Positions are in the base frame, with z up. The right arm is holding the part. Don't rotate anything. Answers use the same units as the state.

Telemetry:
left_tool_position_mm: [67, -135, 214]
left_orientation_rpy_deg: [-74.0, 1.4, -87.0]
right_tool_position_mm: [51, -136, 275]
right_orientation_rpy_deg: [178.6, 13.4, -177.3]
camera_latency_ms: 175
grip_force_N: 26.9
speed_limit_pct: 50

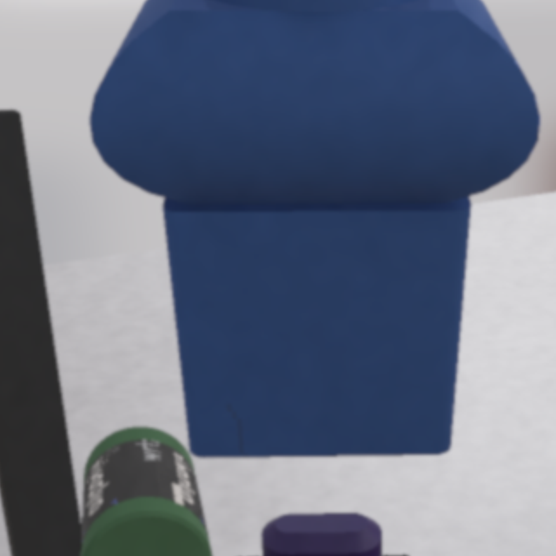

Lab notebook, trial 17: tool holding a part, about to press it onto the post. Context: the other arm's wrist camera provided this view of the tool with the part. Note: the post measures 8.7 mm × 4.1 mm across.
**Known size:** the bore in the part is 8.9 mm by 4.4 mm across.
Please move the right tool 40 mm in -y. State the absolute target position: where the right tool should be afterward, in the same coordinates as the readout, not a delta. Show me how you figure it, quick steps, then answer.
Now at [51, -136, 275]
Move by [0, -40, 0]
x: 51 + 0 = 51
y: -136 - 40 = -176
z: 275 + 0 = 275
Final answer: [51, -176, 275]
